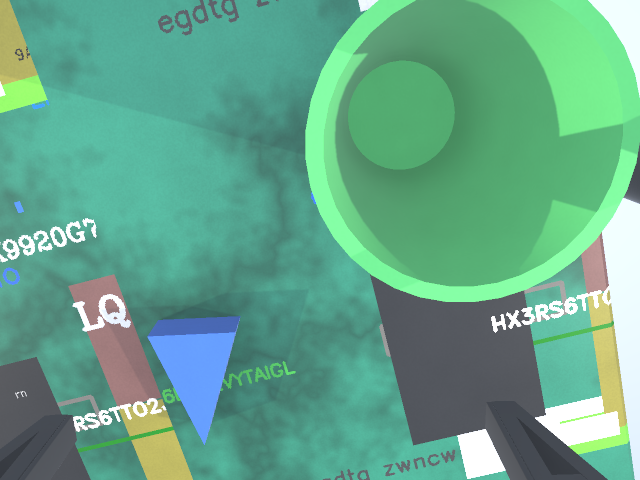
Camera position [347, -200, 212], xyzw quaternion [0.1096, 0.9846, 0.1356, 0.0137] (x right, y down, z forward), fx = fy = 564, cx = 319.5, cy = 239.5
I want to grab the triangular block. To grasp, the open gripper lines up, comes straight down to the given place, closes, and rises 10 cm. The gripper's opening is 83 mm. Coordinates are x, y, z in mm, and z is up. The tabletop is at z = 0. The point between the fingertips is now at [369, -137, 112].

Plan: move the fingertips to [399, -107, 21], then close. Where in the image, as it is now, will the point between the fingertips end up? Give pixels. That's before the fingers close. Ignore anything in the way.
[238, 363]

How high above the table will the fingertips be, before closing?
21 mm

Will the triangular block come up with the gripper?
No
